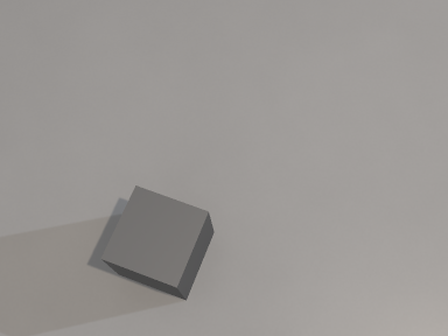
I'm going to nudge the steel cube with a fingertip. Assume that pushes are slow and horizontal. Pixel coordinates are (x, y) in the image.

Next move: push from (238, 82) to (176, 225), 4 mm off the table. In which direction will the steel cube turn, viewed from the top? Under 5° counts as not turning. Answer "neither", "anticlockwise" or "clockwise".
neither
